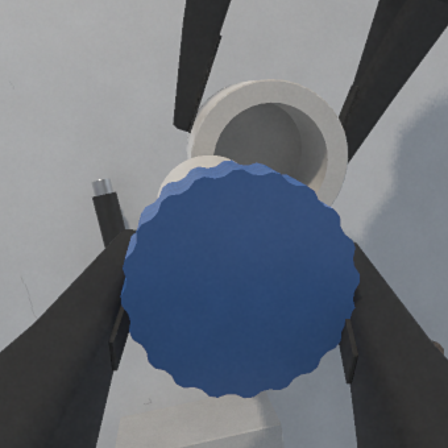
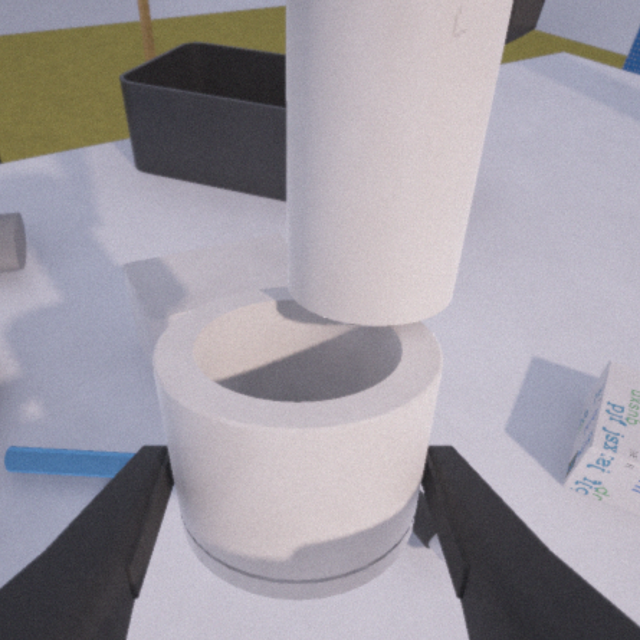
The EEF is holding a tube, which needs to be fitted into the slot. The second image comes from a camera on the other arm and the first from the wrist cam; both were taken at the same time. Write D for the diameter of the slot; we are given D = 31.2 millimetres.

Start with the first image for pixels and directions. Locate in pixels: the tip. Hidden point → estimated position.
(209, 207)
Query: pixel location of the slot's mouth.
(271, 162)
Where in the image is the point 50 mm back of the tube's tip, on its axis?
(233, 264)
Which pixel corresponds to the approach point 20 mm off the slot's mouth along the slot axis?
(288, 174)
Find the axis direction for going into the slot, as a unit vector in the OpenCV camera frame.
[-0.13, -0.24, 0.96]
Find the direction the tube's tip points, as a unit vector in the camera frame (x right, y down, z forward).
[-0.14, -0.20, 0.97]
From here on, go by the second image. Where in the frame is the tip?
(368, 290)
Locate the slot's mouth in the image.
(297, 343)
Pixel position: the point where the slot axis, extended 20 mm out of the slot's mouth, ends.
(297, 203)
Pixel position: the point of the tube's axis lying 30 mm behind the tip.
(388, 86)
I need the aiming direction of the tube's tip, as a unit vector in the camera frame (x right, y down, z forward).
[-0.01, 0.77, 0.64]
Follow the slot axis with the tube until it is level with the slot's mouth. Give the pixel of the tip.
(368, 297)
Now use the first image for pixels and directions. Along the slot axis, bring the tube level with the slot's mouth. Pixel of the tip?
(208, 206)
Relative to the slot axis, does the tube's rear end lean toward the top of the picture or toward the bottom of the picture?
Up
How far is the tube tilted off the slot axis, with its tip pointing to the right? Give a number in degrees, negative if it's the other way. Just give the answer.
0
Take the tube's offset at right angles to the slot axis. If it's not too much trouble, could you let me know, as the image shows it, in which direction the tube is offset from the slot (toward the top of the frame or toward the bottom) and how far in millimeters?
Toward the bottom of the frame, 11.6 mm
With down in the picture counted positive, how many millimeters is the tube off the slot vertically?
11.6 mm
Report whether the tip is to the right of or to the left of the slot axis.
Left
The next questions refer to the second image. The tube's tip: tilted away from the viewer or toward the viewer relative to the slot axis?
Away
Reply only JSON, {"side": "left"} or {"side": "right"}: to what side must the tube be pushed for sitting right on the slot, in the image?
{"side": "left"}
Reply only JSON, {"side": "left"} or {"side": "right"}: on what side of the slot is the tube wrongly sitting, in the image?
{"side": "right"}
